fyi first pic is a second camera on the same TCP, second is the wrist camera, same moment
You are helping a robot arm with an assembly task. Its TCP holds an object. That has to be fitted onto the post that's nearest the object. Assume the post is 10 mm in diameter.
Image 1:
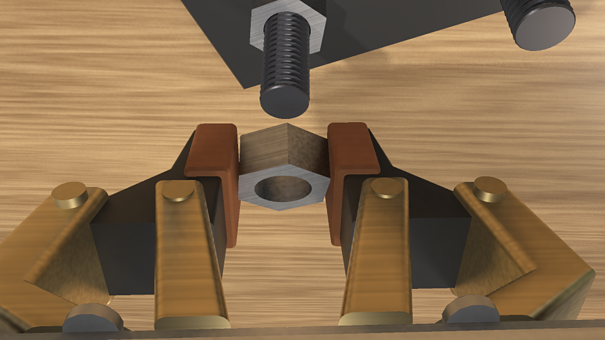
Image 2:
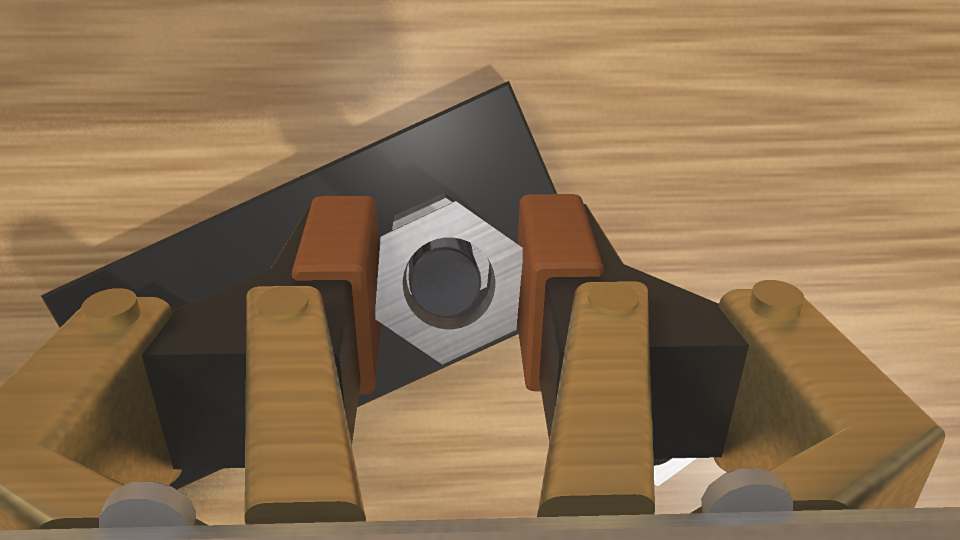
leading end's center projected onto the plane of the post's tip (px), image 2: (446, 262)
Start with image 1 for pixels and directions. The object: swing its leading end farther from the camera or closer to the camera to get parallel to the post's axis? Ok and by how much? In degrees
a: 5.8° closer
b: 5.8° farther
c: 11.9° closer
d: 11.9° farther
b
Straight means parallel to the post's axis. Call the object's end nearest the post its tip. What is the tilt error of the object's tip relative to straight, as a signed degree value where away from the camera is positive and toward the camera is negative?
-5.8°
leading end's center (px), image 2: (449, 276)
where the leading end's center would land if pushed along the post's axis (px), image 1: (283, 113)
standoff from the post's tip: 9.1 mm
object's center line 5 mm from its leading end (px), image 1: (282, 172)
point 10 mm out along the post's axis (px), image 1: (283, 143)
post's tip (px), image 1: (284, 103)
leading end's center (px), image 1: (282, 149)
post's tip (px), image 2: (445, 283)
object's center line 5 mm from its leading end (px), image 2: (449, 280)
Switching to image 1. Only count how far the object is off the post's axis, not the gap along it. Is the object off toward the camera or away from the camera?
away from the camera
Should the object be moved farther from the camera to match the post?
No
